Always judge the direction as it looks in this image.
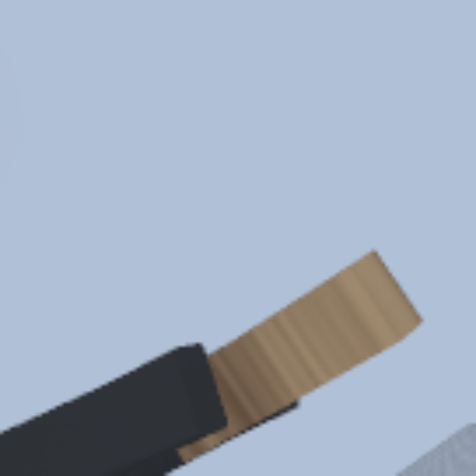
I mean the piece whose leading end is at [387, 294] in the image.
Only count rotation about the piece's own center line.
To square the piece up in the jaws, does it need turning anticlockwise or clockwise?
clockwise
